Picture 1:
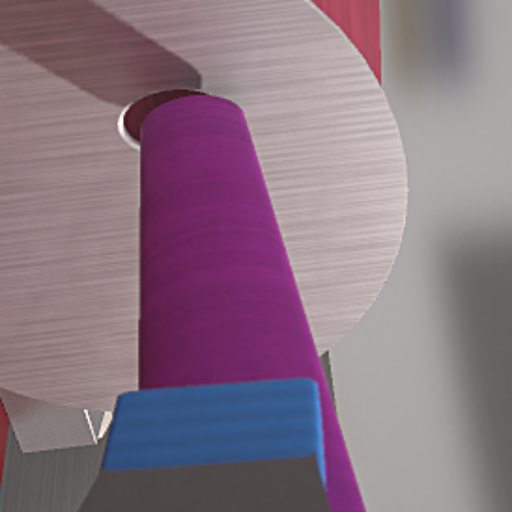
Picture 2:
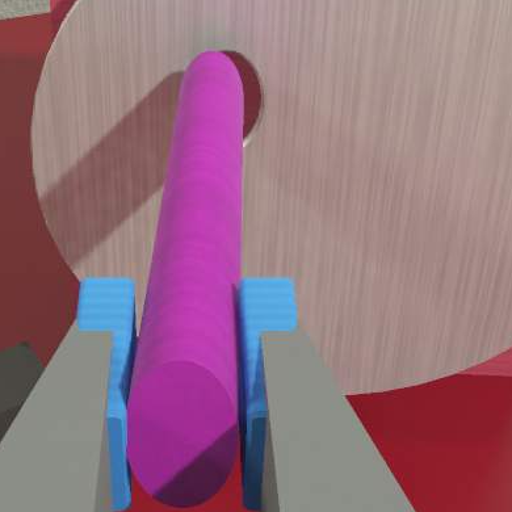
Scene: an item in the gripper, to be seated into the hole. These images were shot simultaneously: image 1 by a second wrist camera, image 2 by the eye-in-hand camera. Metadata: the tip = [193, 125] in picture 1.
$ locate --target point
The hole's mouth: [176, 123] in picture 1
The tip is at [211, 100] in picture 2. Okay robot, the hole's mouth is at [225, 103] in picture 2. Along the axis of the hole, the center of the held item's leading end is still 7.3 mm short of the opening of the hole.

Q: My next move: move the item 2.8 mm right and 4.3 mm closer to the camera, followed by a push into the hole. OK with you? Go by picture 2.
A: No. That move goes the wrong way. Swing the item's tail end 7° farther from the camera, pivoting on its tip. Shift the item 2.8 mm right and 4.3 mm farther from the camera. Then push it straight in.
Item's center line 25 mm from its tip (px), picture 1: [203, 193]
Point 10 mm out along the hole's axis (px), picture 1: [172, 146]
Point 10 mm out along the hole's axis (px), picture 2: [223, 128]
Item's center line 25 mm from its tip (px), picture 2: [206, 154]
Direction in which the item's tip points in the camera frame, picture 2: [0.05, -0.45, 0.89]
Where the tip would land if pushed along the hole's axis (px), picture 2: [212, 83]
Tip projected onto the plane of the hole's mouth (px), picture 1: [195, 109]
